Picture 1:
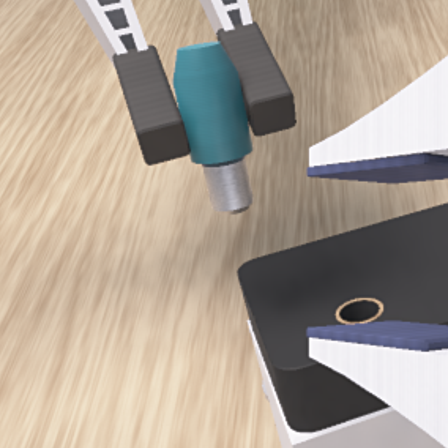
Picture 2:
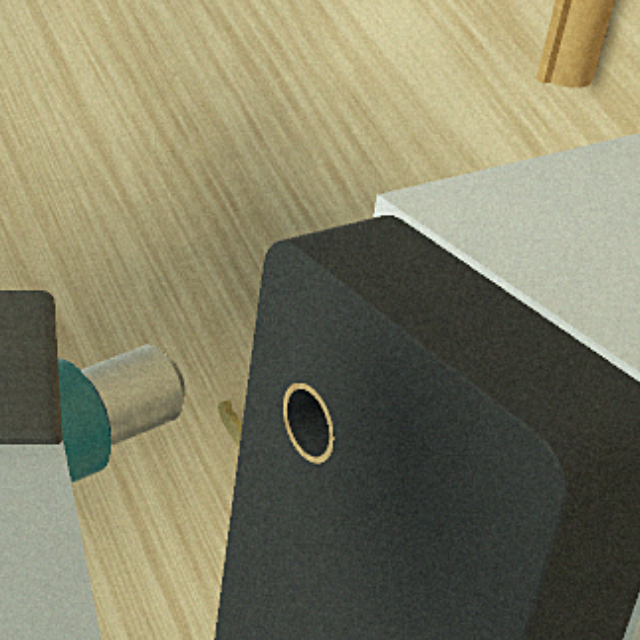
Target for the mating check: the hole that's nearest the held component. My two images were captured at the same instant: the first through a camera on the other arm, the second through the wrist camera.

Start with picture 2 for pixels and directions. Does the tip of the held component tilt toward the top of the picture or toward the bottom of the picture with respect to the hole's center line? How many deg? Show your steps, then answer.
Tip at (168, 379)
10 mm back along its center line: (103, 404)
If it were straight, that would be at (99, 397)
The difference has a component of 7.8 px toward the bottom of the picture
At about 7.96 px/mm, that's 7.8 / 7.96 = 1.0 mm
Its tail end leans asin(1.0 / 10) = 6° that way, so its tip points toward the top of the picture
So: Up, 6 degrees
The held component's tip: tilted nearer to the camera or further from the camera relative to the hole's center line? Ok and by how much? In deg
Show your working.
If it were straight, the held component would be seen about 63° from end-on
It's seen about 60° from end-on
Its tail end leans 63 - 60 = 3° nearer to the camera, so its tip points further from the camera
So: Further, 3 degrees
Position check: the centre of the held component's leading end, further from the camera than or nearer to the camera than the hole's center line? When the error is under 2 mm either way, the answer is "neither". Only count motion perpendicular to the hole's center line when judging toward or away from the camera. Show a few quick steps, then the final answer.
Picture 2: tip at (168, 379), hole at (308, 422)
Picture 1: tip at (234, 209), hole at (359, 311)
Let g be the gap along the axis, d the offset away from picture 2's camera, and s the offset downward in picture 2
s ≈ -11.2 mm
In picture 2 it looks 15.0 mm out along the axis: 0.85 g + 0.53 d + 0.02 s = 15.0
In picture 1 it looks 30.1 mm out along the axis: 0.85 g - 0.31 d + 0.42 s = 30.1
Solving: g = 32.4 mm, d = -23.3 mm
So: Nearer
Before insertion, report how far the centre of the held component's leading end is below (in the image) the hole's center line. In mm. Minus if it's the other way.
-11.2
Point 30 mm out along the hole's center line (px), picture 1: (338, 206)
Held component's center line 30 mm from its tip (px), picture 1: (207, 87)
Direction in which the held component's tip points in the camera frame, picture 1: [0.14, 0.92, 0.37]
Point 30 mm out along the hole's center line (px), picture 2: (135, 475)
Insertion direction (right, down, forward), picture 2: [0.90, -0.23, 0.37]
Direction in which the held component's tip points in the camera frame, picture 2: [0.86, -0.32, 0.41]
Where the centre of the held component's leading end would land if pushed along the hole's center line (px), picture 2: (372, 322)
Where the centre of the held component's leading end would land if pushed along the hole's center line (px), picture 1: (263, 320)
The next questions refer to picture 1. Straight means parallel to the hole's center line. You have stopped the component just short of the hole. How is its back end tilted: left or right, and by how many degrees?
Right, 2°
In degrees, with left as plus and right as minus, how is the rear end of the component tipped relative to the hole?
-2°
